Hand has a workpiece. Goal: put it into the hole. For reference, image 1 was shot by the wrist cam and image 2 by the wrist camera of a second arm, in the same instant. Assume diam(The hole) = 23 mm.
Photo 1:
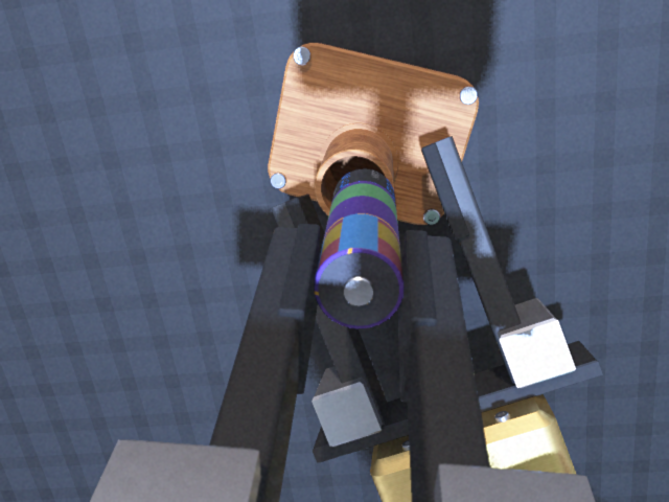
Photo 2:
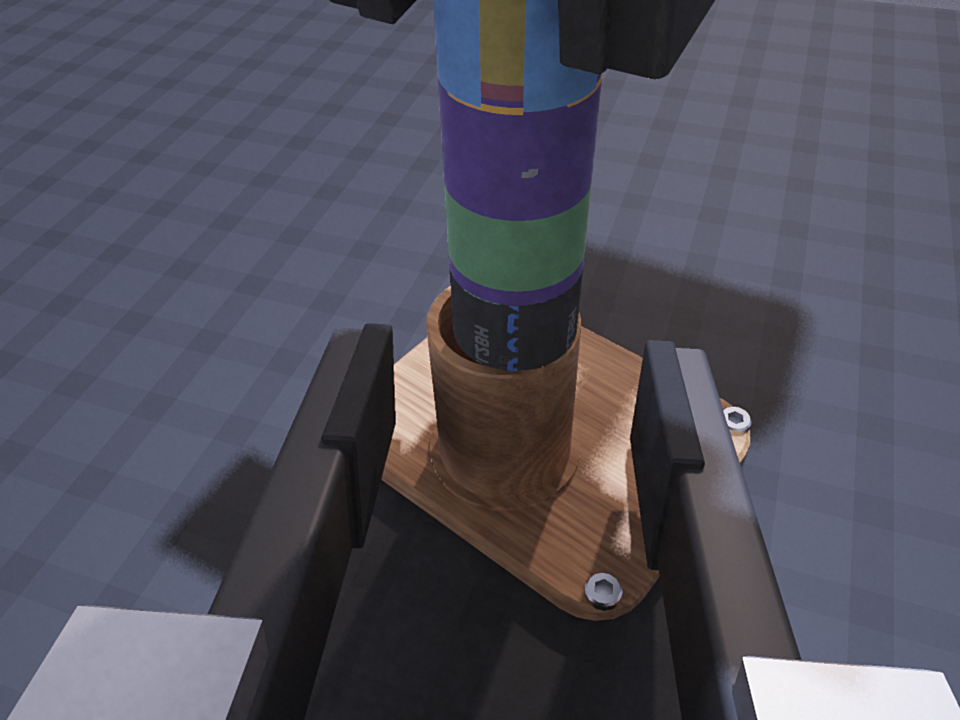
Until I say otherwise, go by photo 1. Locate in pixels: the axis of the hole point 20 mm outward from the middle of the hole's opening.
(351, 207)
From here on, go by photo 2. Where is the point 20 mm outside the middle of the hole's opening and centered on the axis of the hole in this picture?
(502, 227)
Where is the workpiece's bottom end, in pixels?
(514, 326)
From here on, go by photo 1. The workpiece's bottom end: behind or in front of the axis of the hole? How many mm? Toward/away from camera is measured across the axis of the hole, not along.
2.4 mm behind
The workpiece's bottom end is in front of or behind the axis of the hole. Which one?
behind
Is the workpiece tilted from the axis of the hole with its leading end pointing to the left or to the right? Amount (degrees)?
1° left
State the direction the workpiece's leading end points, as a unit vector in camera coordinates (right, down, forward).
[0.07, -0.38, 0.92]
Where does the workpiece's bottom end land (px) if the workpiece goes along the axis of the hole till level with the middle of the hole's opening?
(364, 196)
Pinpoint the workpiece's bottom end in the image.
(364, 198)
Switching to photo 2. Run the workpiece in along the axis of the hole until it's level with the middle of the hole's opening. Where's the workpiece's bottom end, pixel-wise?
(514, 335)
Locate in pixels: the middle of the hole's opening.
(503, 319)
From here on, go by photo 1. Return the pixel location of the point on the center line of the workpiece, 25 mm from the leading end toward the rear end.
(362, 223)
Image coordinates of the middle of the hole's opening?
(354, 188)
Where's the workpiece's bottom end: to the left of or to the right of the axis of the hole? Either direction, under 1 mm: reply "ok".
right
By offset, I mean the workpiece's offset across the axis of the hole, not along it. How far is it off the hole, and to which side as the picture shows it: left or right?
3.9 mm to the right
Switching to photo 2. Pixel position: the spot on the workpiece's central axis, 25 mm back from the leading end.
(517, 205)
